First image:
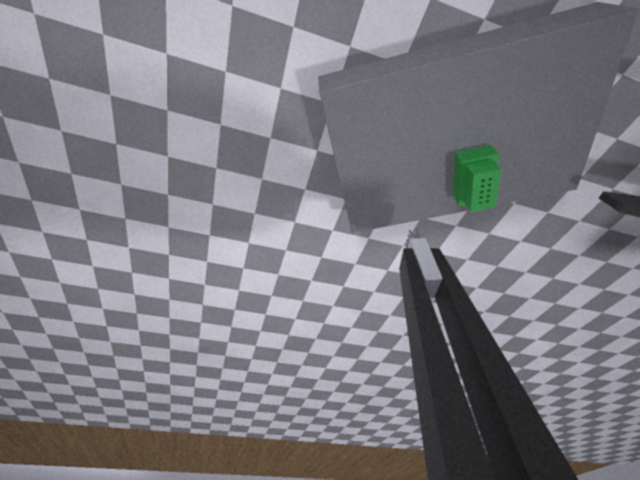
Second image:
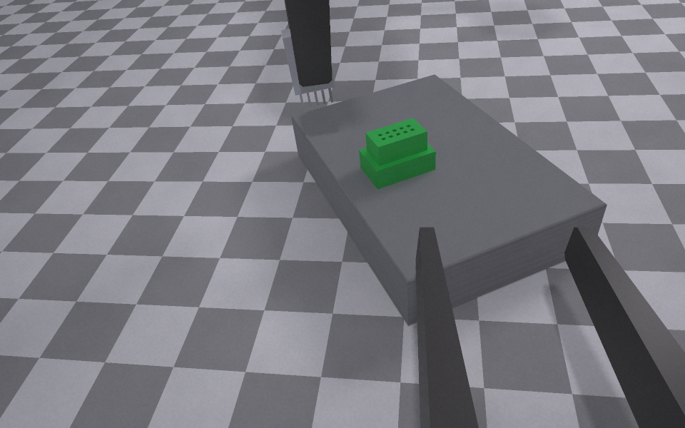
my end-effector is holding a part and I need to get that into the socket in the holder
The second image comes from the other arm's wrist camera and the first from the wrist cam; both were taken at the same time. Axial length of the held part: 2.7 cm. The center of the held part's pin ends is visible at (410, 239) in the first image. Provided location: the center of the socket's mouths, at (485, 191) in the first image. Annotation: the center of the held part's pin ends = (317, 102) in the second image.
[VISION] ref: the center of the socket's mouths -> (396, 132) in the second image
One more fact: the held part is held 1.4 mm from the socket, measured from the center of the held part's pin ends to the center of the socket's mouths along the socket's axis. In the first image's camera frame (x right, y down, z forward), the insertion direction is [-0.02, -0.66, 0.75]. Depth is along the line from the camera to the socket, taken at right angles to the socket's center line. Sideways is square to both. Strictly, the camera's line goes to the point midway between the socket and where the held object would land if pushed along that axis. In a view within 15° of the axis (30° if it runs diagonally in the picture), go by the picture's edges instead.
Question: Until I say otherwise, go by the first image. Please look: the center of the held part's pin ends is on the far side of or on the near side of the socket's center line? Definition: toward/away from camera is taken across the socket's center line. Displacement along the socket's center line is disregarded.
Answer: far side

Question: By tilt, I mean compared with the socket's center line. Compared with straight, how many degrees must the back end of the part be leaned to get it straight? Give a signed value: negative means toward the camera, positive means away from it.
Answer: -3°

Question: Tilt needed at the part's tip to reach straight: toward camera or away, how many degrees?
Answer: Away, 3°

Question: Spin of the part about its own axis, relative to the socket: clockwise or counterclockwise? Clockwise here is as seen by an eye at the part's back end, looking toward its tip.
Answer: clockwise

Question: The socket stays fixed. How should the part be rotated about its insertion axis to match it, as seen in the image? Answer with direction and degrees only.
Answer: counterclockwise 13 degrees
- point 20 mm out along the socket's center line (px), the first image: (510, 225)
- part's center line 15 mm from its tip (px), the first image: (420, 266)
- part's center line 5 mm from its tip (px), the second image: (314, 90)
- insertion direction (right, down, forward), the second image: [0.10, 0.75, 0.65]
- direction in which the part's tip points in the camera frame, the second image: [0.14, 0.72, 0.68]
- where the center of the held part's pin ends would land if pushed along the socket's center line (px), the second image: (317, 106)
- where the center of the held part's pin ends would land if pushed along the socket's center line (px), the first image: (409, 237)
